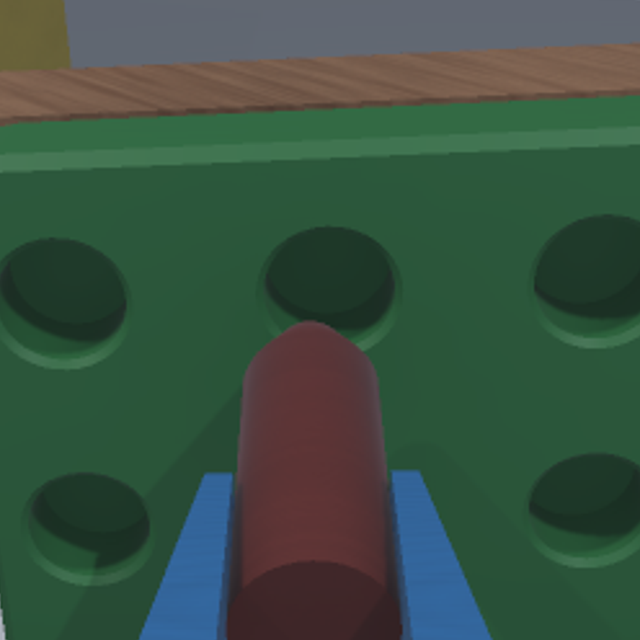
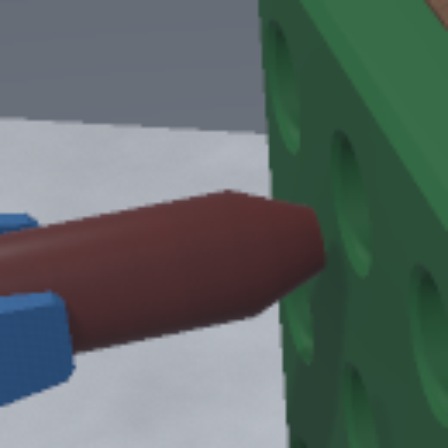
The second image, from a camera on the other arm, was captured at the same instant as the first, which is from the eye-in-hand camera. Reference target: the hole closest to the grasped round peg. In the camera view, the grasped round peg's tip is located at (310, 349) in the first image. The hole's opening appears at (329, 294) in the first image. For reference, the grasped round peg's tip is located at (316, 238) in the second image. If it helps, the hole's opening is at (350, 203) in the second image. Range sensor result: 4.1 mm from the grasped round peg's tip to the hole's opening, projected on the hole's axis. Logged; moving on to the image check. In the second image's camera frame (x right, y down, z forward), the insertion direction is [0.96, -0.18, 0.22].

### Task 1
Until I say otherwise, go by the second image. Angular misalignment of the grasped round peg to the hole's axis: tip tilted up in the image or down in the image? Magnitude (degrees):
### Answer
Up, 1.5°
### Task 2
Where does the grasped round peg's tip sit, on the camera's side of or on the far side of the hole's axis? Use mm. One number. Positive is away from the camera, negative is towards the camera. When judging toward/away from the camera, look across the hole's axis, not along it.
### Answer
+5.5
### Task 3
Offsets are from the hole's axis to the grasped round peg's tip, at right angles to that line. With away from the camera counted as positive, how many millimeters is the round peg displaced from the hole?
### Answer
5.5 mm
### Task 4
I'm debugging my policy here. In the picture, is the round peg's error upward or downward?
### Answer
Downward
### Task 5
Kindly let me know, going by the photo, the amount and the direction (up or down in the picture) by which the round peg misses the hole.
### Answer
Down, 3.8 mm
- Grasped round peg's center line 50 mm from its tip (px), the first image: (313, 596)
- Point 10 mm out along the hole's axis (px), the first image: (331, 328)
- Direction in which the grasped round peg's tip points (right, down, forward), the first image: [0.00, -0.44, 0.90]
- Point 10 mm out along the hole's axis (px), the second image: (275, 216)
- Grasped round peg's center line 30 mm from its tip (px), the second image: (93, 283)
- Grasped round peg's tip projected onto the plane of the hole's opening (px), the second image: (346, 233)
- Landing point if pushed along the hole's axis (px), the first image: (309, 335)
